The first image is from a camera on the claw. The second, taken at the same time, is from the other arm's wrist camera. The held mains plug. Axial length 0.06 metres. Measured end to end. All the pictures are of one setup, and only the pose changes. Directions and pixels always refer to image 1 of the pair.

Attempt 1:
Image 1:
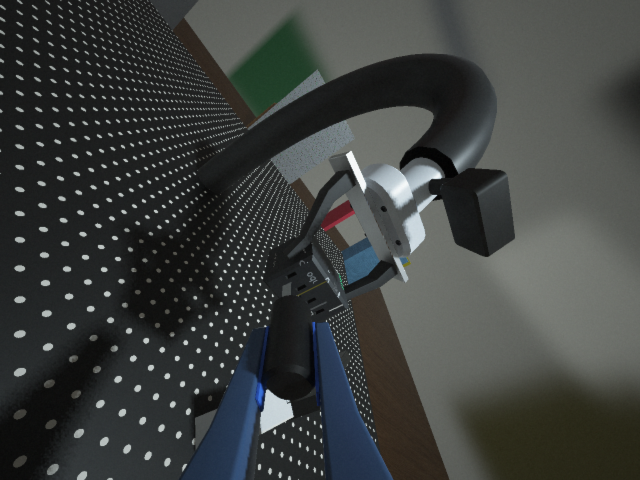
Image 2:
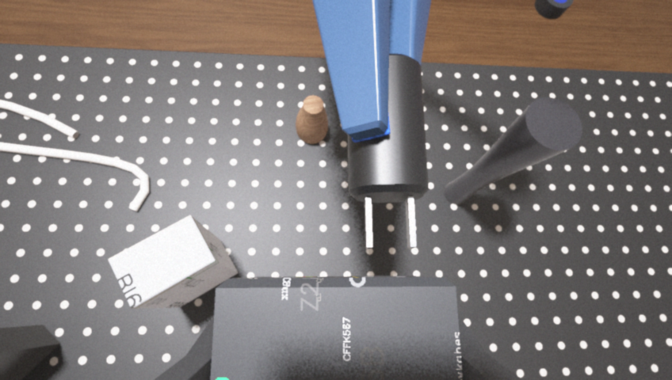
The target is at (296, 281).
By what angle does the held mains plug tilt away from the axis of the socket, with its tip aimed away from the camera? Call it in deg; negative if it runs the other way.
0
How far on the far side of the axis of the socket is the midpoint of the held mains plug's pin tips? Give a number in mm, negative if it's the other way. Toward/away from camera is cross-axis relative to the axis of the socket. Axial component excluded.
+1.2
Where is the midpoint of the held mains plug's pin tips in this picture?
(292, 290)

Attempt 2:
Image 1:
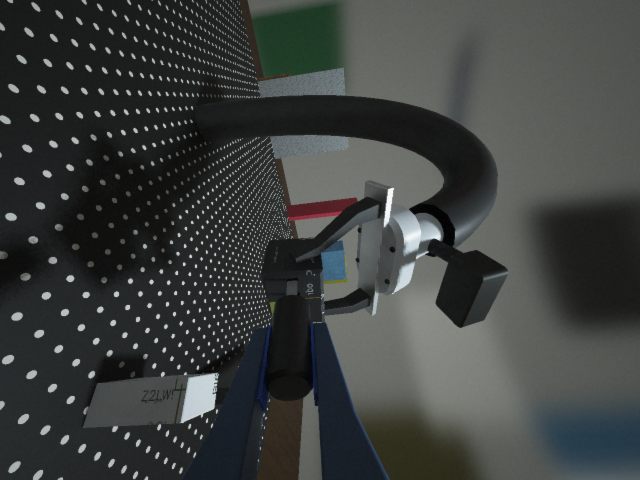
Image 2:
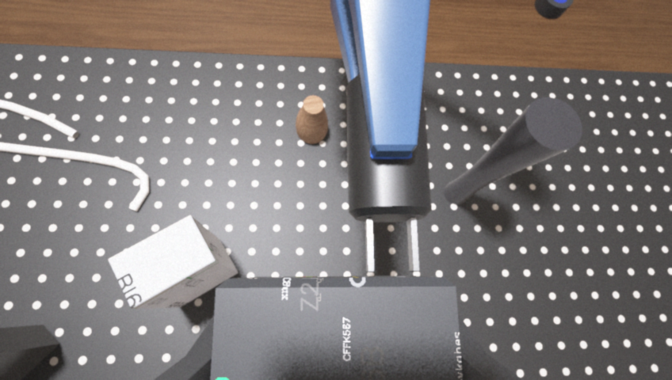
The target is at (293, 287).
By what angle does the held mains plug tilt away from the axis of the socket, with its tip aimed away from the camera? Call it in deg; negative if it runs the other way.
0
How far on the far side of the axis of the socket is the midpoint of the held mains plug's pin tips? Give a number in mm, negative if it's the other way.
-0.1
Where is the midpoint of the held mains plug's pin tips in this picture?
(293, 288)

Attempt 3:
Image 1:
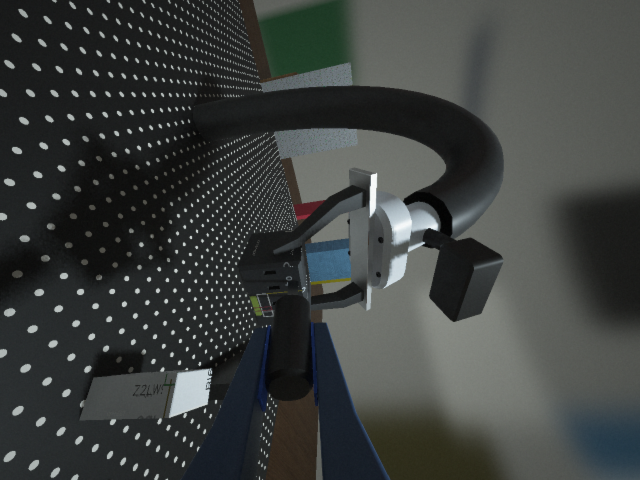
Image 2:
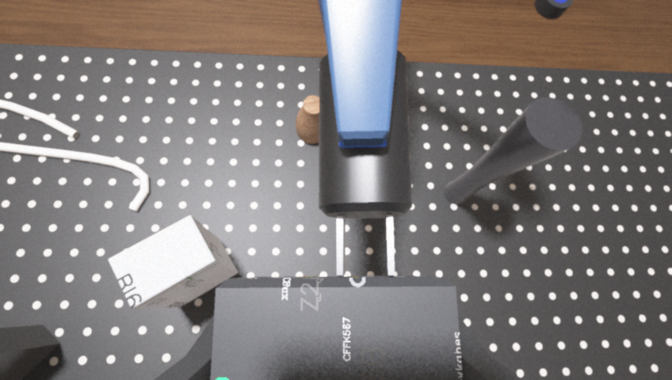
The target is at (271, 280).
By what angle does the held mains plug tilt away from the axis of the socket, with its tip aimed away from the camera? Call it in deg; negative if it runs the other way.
+1
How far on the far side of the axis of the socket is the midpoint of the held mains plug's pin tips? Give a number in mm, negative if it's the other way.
+4.6
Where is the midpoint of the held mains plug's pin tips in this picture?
(293, 288)

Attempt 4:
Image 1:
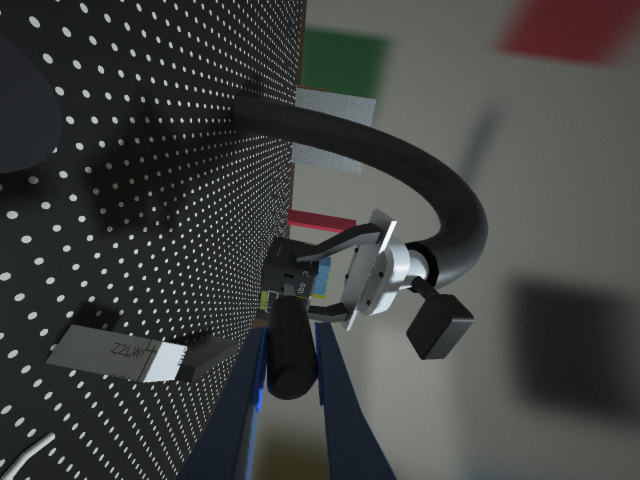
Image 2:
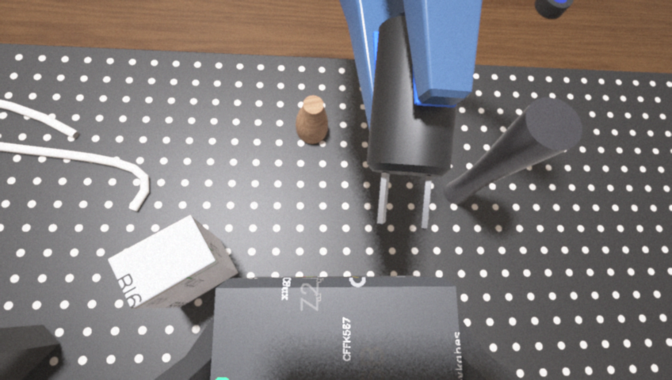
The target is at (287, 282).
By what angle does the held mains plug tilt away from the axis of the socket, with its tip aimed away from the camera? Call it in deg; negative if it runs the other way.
+6
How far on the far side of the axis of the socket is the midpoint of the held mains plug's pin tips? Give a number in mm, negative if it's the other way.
-3.7
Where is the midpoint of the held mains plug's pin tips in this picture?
(284, 292)

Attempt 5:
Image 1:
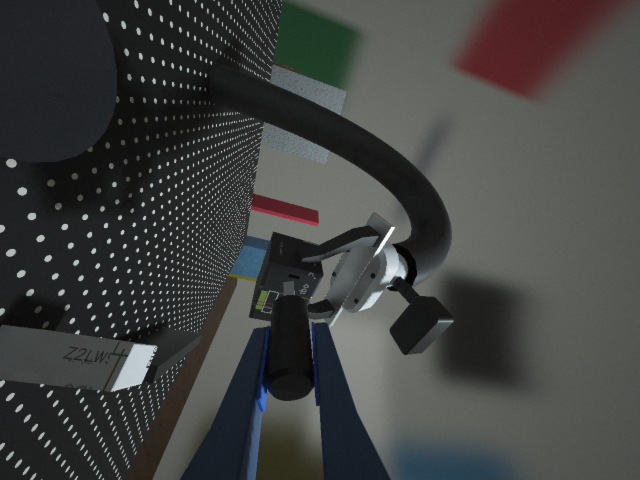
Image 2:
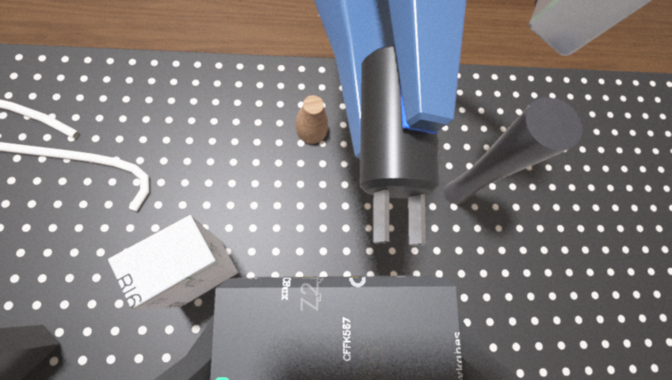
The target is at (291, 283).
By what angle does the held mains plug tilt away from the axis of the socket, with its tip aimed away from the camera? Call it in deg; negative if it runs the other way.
+2
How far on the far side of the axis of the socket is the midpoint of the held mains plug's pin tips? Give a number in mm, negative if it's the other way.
-3.2
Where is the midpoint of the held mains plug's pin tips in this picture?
(289, 289)

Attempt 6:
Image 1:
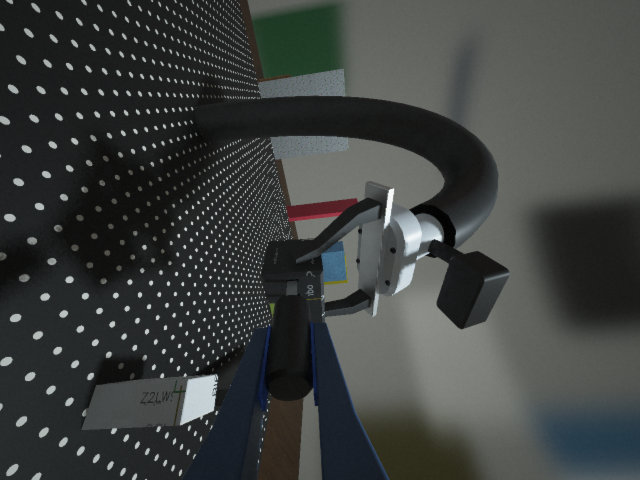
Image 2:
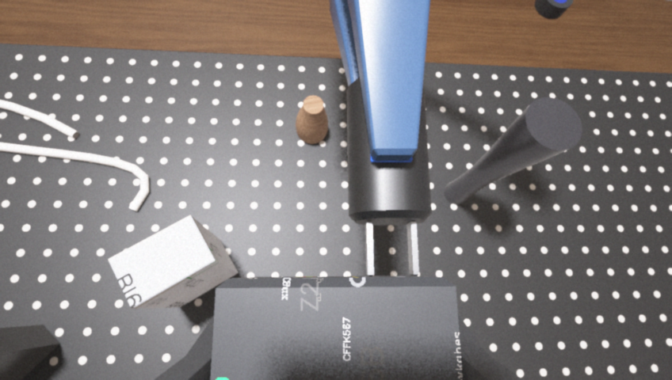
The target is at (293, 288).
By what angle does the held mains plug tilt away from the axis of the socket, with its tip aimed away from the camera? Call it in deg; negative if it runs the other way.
0
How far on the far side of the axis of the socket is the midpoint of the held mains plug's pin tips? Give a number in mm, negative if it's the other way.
0.0
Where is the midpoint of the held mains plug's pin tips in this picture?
(293, 288)
